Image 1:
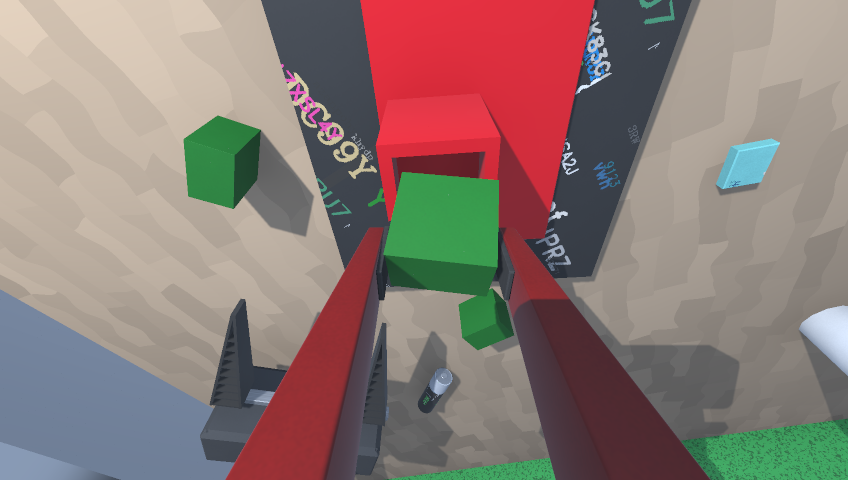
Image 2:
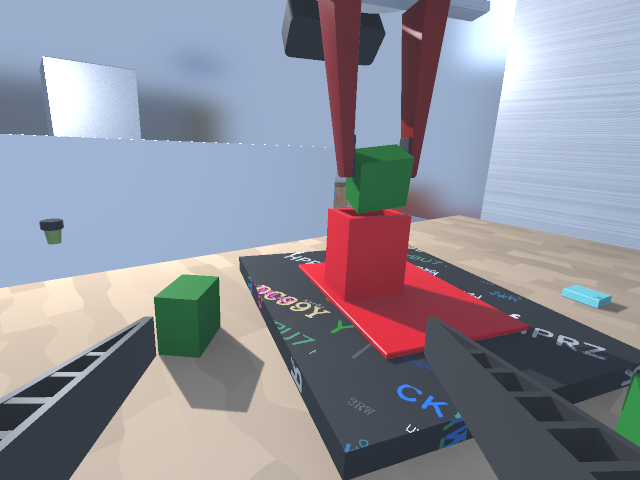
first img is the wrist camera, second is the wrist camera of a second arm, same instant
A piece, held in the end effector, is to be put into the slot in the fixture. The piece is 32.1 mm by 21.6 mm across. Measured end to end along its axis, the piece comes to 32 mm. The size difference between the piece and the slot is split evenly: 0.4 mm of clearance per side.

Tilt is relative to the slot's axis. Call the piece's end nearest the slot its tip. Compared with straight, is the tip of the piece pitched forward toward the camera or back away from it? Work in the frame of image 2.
The tip is pitched back away from the camera.
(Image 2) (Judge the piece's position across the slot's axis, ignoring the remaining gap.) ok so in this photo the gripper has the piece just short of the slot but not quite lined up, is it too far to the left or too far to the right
too far to the right
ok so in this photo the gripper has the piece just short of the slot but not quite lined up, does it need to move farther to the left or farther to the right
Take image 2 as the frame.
farther to the left
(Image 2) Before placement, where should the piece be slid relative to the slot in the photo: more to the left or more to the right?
It should be slid more to the left.
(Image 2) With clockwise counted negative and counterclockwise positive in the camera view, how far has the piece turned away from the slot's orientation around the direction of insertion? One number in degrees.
-4°
